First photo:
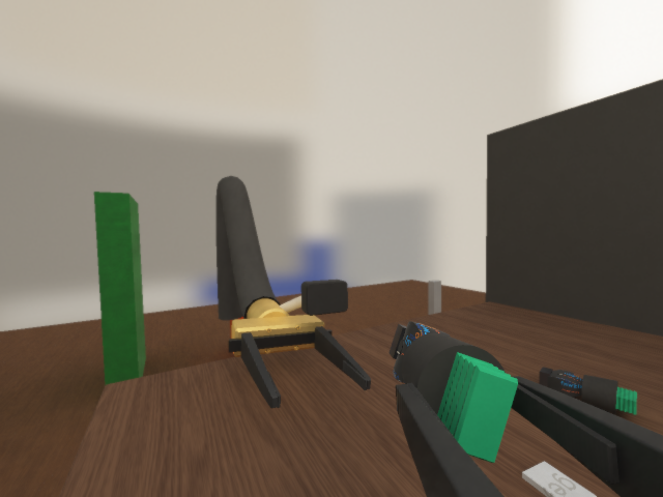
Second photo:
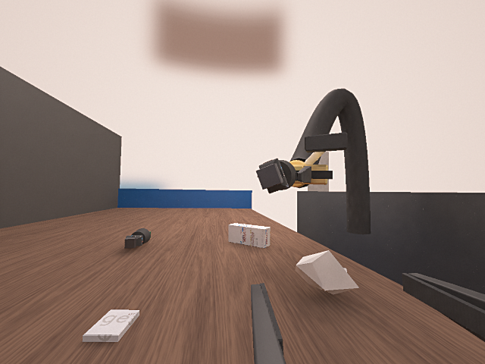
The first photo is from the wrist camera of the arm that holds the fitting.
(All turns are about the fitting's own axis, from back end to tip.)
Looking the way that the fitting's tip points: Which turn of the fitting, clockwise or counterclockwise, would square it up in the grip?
Counterclockwise
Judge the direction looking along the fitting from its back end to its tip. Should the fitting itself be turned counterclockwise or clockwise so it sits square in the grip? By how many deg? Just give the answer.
22° counterclockwise
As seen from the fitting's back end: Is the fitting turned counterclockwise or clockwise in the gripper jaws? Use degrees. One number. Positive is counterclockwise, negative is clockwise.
-22
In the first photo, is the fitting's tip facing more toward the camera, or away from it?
Away
